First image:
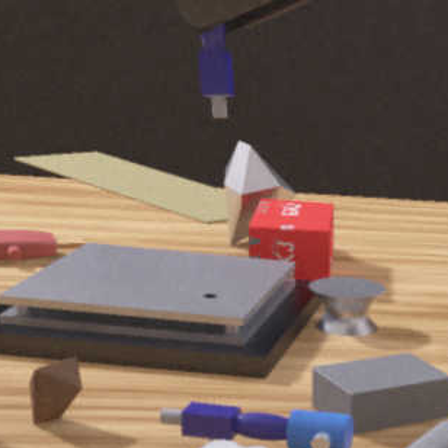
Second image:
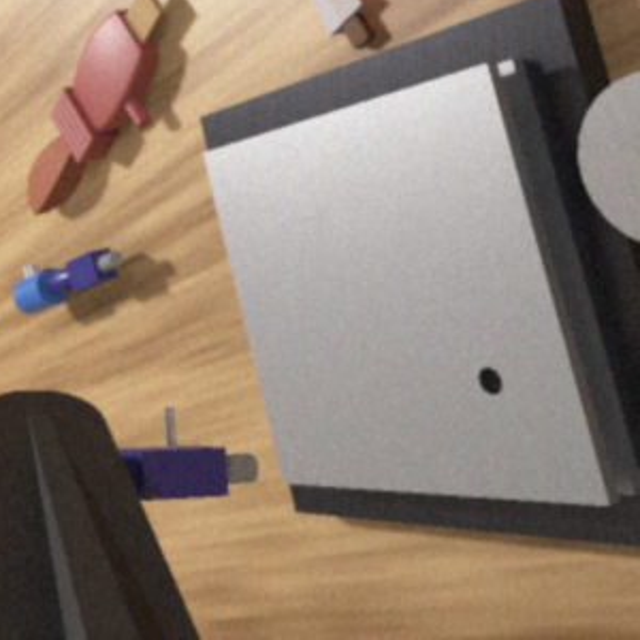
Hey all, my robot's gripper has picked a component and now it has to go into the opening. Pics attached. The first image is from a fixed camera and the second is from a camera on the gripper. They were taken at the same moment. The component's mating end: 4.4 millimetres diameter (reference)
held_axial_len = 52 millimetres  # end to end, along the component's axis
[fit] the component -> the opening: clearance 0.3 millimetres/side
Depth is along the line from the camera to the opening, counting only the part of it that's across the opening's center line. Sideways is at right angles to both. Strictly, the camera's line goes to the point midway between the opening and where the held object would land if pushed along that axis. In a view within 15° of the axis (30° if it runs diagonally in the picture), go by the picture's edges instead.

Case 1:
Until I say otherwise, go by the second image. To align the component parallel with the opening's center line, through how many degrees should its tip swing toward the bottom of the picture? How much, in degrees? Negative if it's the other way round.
-12.8
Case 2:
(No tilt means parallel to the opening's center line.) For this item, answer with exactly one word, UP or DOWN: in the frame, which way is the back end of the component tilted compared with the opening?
UP
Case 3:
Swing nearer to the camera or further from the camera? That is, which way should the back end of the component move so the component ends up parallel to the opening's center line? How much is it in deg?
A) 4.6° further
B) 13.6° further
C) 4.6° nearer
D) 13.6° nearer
C
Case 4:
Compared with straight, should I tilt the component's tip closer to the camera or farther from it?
Farther from the camera.
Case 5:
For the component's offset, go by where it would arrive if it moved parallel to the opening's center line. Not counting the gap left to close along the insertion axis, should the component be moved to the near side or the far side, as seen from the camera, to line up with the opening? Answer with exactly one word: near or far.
far
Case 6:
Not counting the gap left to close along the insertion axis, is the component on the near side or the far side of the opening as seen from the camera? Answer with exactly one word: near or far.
near
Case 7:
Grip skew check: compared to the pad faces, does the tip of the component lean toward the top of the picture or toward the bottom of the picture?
Down
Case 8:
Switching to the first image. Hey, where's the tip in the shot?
(220, 117)
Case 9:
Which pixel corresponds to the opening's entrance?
(210, 296)
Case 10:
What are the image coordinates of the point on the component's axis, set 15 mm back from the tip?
(216, 69)
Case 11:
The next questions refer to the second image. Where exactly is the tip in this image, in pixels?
(250, 467)
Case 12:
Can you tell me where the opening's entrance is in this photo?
(490, 381)
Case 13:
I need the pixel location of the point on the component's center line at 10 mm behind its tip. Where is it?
(193, 470)
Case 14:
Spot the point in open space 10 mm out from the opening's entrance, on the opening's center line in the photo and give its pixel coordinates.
(452, 393)
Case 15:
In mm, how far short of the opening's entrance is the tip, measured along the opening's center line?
61.0 mm
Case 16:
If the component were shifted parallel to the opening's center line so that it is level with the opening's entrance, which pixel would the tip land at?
(511, 379)
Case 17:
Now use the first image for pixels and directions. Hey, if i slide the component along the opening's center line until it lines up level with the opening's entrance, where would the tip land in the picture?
(223, 297)
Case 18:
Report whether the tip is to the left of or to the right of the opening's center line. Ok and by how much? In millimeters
4.5 mm right
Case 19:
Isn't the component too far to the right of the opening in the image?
Yes
